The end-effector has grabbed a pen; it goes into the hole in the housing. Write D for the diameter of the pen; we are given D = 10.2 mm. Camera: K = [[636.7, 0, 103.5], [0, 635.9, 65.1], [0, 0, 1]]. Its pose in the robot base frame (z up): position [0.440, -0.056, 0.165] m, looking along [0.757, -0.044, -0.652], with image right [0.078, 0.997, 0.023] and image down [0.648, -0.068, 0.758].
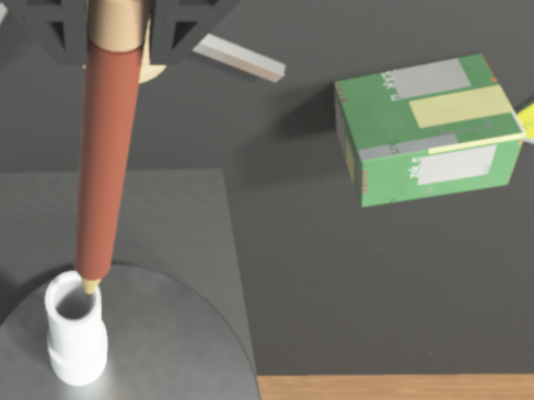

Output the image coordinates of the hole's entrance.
(73, 298)
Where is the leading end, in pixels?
(88, 296)
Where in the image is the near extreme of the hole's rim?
(74, 318)
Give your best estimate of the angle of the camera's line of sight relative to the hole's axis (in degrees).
21 degrees
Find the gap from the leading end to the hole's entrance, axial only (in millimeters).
8.6 mm
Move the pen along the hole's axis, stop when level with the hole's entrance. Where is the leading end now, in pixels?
(88, 306)
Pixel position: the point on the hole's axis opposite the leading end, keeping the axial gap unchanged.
(72, 287)
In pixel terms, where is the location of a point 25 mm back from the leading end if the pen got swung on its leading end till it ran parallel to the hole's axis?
(86, 262)
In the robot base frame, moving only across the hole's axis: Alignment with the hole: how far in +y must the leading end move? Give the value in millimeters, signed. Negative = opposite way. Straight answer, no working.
-5.1
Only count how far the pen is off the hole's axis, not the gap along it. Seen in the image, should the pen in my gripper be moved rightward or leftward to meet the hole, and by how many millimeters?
Leftward, 4.9 mm
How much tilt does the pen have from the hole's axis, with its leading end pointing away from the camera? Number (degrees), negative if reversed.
0
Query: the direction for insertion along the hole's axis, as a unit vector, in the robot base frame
[1.00, -0.08, 0.00]
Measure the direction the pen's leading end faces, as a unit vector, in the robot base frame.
[0.99, -0.14, 0.01]
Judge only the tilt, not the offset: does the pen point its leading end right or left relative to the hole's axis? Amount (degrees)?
left, 3 degrees
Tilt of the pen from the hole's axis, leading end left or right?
left
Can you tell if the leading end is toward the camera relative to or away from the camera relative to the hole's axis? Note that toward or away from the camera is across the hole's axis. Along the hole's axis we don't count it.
toward
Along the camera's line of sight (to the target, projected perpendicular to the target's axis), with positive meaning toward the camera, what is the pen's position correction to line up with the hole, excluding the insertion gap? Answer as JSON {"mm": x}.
{"mm": -3.2}
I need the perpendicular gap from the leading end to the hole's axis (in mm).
5.8 mm
